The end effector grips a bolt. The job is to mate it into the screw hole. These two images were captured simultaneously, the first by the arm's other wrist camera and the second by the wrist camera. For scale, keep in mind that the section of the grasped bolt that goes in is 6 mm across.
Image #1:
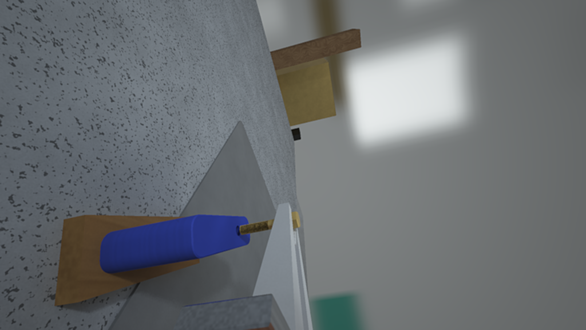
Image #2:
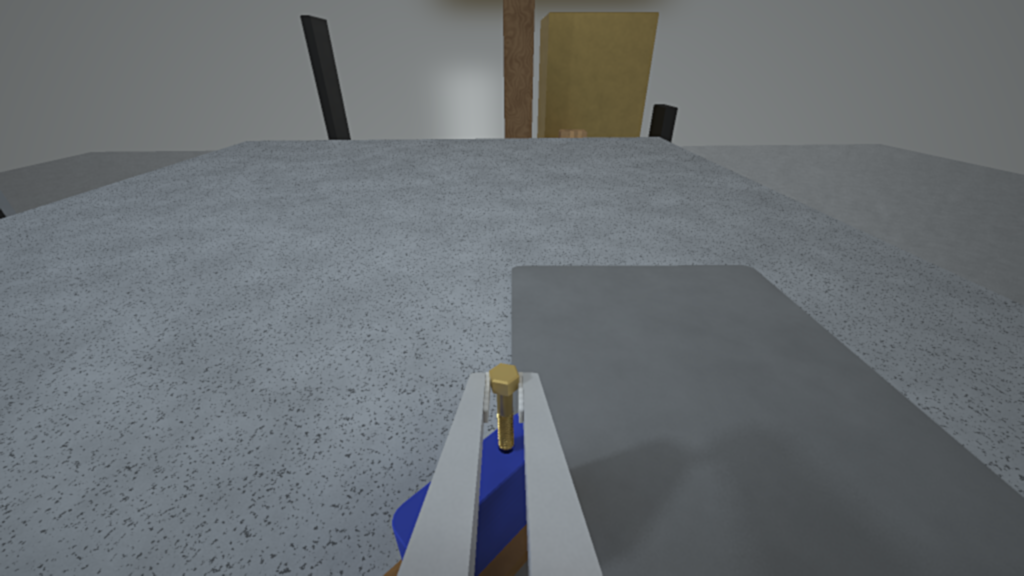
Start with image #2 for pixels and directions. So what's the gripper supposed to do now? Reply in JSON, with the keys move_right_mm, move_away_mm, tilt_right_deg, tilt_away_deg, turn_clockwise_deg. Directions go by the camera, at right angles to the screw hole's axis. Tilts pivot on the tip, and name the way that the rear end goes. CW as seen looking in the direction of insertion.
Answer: {"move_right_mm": 0.0, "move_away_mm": 0.1, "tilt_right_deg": 1, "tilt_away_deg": 0, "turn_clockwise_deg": 0}
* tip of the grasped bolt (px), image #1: [241, 230]
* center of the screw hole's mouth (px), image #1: [238, 230]
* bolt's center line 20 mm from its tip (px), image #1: [272, 224]
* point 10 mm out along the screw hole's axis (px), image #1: [253, 227]
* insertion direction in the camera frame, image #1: [-0.97, 0.21, 0.12]
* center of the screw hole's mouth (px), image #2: [506, 446]
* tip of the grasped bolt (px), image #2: [506, 443]
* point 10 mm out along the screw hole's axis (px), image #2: [506, 429]
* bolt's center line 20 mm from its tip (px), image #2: [505, 406]
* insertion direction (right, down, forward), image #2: [0.00, 0.86, 0.51]
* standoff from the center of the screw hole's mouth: 2 mm
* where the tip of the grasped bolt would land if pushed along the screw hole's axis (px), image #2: [506, 447]
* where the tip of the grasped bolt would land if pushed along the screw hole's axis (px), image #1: [238, 230]
